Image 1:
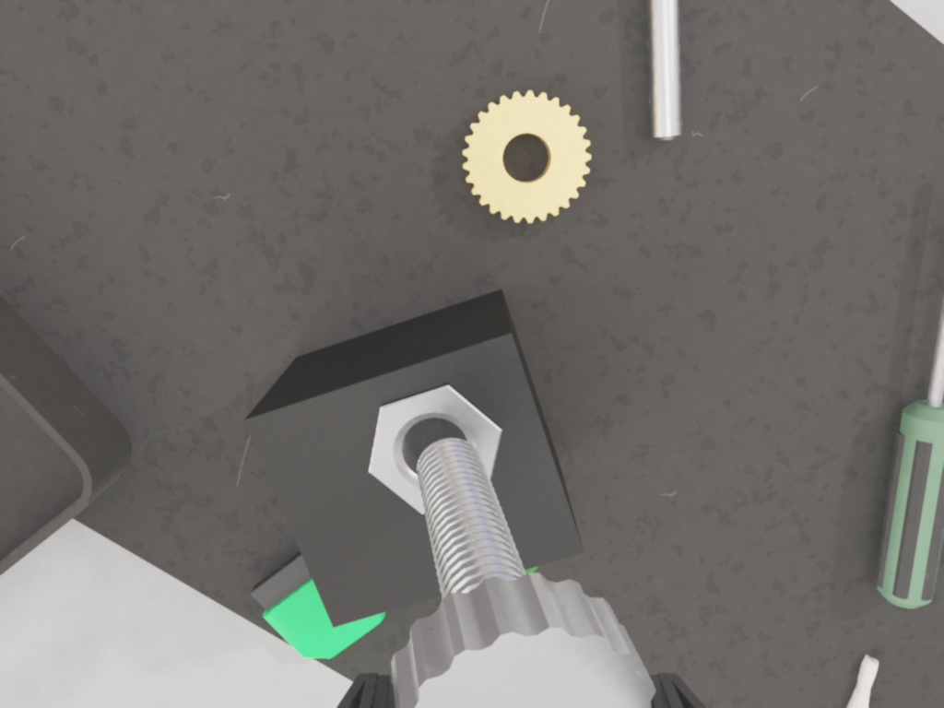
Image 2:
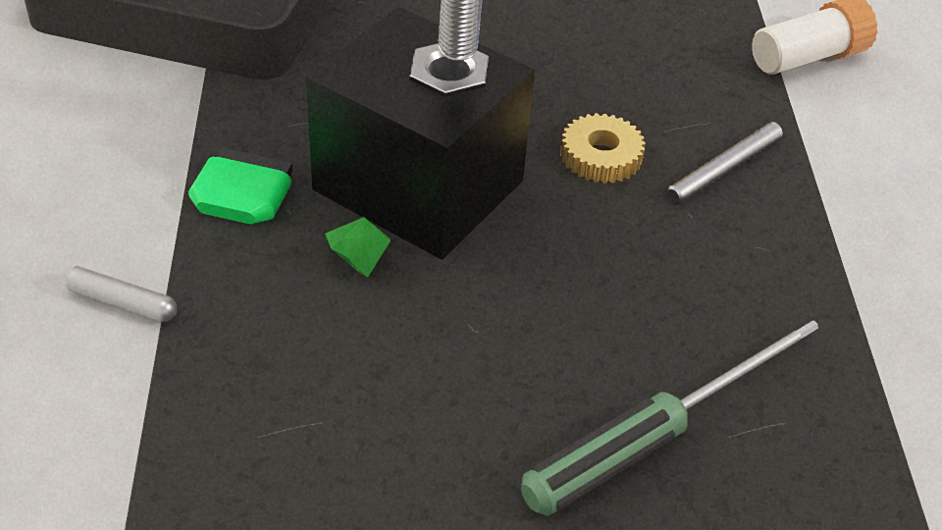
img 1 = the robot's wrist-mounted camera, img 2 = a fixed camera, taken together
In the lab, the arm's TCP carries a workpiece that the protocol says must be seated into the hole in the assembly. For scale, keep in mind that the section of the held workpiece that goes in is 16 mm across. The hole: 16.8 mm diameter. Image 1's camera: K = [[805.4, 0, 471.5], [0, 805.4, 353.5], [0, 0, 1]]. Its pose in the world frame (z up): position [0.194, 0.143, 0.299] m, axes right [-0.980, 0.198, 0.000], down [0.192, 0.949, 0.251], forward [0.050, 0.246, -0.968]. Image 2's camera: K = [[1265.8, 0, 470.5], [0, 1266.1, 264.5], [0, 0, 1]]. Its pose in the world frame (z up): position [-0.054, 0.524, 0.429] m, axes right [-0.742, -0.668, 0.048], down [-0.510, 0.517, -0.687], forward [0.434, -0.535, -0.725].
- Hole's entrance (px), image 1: (434, 452)
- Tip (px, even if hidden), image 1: (449, 466)
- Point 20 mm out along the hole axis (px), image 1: (430, 485)
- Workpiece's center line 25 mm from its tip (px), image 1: (466, 524)
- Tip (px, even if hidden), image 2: (457, 46)
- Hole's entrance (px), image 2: (449, 65)
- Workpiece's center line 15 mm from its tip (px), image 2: (460, 20)
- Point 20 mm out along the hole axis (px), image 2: (451, 24)
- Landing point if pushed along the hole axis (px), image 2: (456, 69)
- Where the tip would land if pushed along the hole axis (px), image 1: (450, 449)
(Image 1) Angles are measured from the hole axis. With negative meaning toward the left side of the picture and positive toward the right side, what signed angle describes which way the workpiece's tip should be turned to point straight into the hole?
+10°
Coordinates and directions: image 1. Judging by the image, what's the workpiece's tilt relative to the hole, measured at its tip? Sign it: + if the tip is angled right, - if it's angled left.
-10°
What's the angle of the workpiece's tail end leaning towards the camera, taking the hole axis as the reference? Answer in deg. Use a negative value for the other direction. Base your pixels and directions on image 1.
-5
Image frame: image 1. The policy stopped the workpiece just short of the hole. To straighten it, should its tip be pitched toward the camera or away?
Its tip should be pitched away from the camera.
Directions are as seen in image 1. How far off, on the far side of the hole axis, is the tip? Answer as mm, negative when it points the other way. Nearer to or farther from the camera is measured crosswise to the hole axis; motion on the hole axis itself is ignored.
-1.1
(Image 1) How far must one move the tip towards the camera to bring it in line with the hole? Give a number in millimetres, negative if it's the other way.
-1.1
